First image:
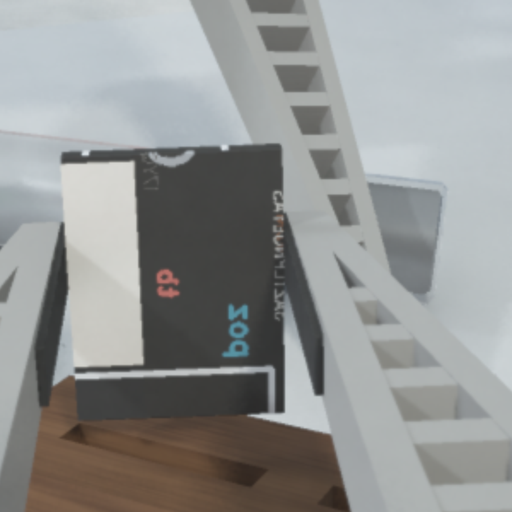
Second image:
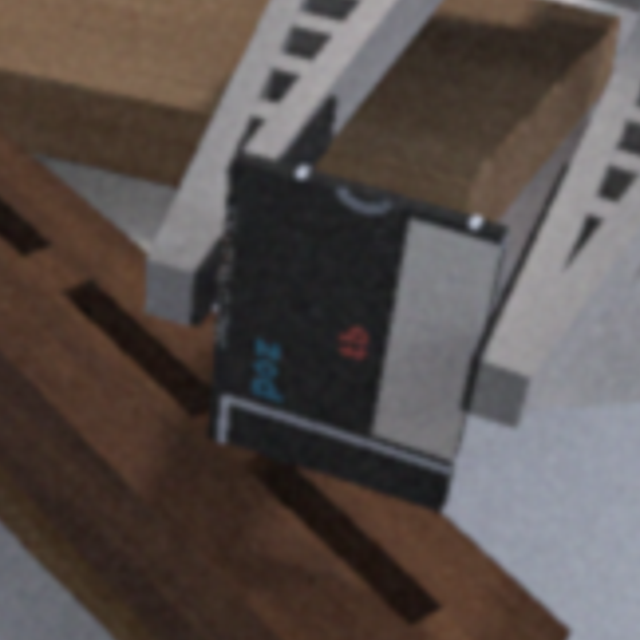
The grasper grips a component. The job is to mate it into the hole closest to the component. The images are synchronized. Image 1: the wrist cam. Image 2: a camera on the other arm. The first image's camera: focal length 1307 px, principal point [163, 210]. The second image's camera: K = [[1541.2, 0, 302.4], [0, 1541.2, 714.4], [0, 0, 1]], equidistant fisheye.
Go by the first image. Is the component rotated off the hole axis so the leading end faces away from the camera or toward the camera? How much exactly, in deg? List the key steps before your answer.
Leading end at [181, 413]
30 mm back along its center line: [171, 167]
If it were straight, that would be at [170, 166]
The difference has a component of 0.8 px toward the camera
At about 2.59 px/mm, that's 0.8 / 2.59 = 0.3 mm
Its rear end leans asin(0.3 / 30) = 1° that way, so its leading end points away from the camera
So: away, 1 degree
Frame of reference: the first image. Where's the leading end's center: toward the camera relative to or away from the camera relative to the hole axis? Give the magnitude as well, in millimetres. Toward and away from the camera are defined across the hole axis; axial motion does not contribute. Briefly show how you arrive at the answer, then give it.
The first image: leading end at [181, 413], hole at [160, 453]
The second image: leading end at [326, 469], hole at [339, 532]
Let g be the gap along the axis, d the offset away from the first image's camera, and s the offset to the right in the first image
s ≈ 2.6 mm
In the first image it looks 4.4 mm out along the axis: 0.88 g + 0.48 d = 4.4
In the second image it looks 5.8 mm out along the axis: 0.7 g - 0.7 d + 0.15 s = 5.8
Solving: g = 6.0 mm, d = -1.8 mm
So: toward, 1.8 mm
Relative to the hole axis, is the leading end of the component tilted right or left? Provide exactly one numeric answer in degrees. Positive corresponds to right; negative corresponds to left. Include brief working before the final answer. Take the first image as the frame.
Leading end at [181, 413]
30 mm back along its center line: [171, 167]
If it were straight, that would be at [170, 166]
The difference has a component of 1.0 px right
At about 9.17 px/mm, that's 1.0 / 9.17 = 0.1 mm
Its rear end leans asin(0.1 / 30) = 0° that way
So: 0
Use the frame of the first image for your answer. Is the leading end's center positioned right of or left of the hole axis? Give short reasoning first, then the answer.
Leading end at [181, 413], hole at [160, 453]
Gap along the axis ≈ 6.0 mm
Pushed straight in, it lands at [183, 459]
Its miss has a component of 22.2 px right
Scale that way ≈ 8.44 px/mm
Offset = 22.2 / 8.44 = 2.6 mm
So: right
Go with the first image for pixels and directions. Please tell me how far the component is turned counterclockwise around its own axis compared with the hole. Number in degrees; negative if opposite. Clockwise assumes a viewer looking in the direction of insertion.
31
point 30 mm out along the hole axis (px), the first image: [149, 214]
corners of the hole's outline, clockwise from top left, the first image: [58, 438], [79, 422], [268, 469], [251, 487]
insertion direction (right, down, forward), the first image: [0.04, 0.95, 0.31]
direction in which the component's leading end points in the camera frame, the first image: [0.04, 0.95, 0.32]
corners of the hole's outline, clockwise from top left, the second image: [239, 463], [274, 446], [445, 607], [410, 627]
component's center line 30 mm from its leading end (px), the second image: [365, 210]
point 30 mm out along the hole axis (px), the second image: [379, 288]
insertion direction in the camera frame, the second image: [-0.10, 0.60, 0.79]
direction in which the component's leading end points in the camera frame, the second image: [-0.10, 0.61, 0.79]
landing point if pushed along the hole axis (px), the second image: [319, 512]
